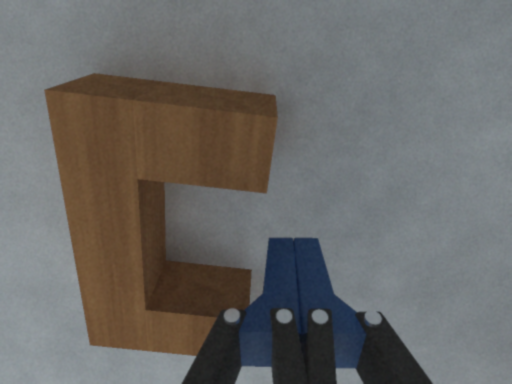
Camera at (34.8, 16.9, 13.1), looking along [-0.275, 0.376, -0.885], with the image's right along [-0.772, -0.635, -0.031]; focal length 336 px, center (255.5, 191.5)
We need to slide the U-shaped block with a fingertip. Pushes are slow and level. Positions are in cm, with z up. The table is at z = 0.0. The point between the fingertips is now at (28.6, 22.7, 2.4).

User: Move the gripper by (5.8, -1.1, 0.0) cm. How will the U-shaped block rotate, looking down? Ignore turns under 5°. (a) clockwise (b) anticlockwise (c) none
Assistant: b
